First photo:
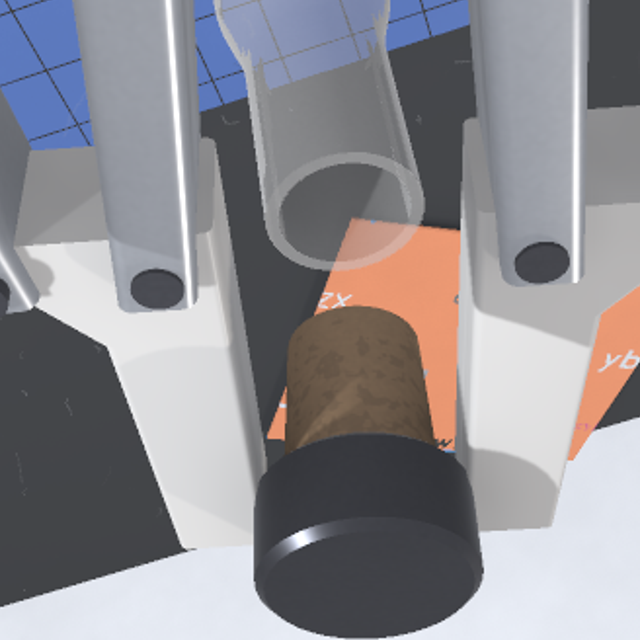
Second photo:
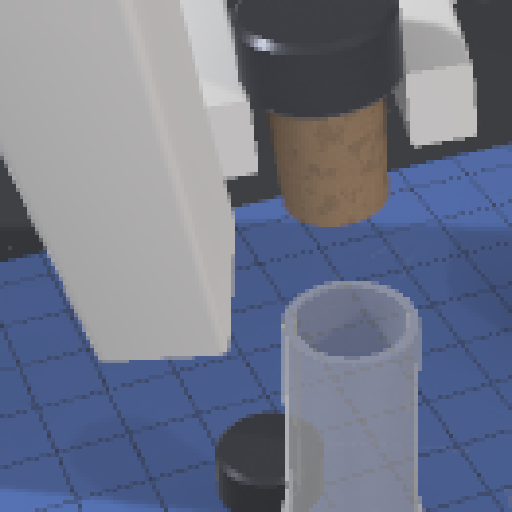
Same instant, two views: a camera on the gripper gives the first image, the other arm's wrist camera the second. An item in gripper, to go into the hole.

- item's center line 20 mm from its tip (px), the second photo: [322, 80]
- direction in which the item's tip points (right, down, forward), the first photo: [-0.02, -0.75, 0.66]
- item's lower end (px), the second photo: [335, 195]
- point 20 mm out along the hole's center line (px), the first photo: [367, 326]
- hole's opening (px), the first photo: [345, 214]
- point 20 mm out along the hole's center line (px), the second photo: [350, 212]
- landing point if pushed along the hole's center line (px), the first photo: [328, 216]

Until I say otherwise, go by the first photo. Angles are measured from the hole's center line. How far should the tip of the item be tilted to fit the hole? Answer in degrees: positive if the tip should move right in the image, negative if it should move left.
-5°
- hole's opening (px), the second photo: [351, 321]
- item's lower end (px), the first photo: [353, 349]

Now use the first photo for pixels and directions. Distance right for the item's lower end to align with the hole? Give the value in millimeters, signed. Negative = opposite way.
+2.2

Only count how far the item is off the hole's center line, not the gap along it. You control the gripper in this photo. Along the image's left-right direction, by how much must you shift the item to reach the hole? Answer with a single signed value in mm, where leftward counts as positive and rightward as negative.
-2.2 mm
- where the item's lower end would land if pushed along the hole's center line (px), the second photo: [337, 322]
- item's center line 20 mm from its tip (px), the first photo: [362, 488]

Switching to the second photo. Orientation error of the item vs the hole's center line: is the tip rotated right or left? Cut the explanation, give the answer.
right

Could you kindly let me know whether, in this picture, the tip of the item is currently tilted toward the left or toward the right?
The tip is tilted toward the right.
